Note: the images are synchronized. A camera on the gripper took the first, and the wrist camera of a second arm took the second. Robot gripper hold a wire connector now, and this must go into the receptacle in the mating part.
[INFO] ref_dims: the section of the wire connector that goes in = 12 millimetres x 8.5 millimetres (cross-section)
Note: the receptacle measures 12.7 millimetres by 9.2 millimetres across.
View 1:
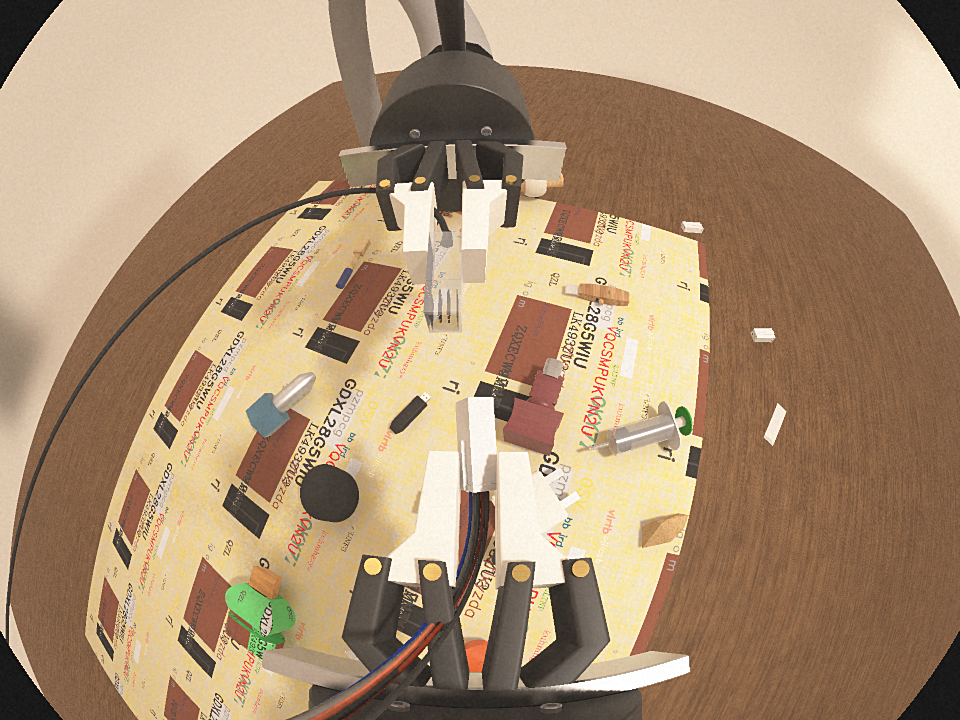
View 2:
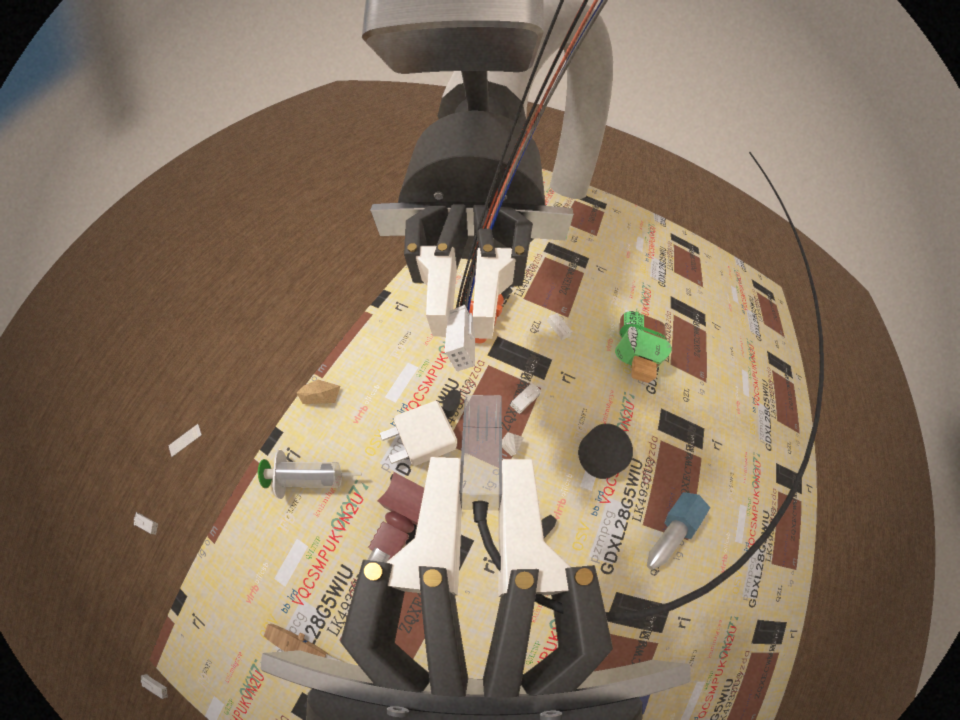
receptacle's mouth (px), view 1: (443, 323)
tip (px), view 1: (473, 399)
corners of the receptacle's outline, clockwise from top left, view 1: (428, 315), (456, 314), (458, 331), (432, 331)
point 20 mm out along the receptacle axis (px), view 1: (442, 379)
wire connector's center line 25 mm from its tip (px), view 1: (477, 476)
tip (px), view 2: (460, 359)
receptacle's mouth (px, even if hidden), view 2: (482, 407)
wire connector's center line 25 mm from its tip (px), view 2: (461, 324)
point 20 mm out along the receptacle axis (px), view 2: (483, 365)
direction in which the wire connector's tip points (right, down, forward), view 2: [0.02, 0.66, -0.75]
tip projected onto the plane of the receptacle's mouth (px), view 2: (455, 412)
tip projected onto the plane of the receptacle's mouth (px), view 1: (472, 327)
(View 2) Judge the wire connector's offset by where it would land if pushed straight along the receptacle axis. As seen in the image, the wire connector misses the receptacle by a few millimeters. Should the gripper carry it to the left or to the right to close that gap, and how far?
To the right, 9.6 mm
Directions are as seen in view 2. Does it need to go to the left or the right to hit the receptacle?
right
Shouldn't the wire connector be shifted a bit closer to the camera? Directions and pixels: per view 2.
Yes
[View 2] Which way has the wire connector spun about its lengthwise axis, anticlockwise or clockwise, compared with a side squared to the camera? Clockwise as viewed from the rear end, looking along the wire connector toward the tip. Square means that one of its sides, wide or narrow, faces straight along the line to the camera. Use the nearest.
clockwise
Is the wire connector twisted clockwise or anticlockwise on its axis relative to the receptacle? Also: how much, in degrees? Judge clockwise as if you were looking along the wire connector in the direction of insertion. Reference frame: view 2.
clockwise, 22°
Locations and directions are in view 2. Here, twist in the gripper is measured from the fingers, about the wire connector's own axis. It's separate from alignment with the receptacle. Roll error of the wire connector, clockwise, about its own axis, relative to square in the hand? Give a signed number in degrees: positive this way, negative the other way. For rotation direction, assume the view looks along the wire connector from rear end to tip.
23
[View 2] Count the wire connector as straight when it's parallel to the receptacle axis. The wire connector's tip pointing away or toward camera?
toward
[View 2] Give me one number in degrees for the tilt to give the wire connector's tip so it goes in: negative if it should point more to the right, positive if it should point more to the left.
+2°
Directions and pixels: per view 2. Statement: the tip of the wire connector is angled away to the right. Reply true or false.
true
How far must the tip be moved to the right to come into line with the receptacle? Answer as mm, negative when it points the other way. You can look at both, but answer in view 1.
-10.0
